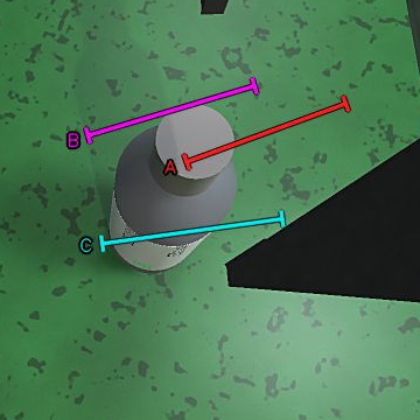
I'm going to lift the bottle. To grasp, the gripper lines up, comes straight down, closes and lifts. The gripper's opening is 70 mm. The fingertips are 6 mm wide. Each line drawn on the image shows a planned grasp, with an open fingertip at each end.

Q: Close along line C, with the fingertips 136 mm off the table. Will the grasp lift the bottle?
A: No.
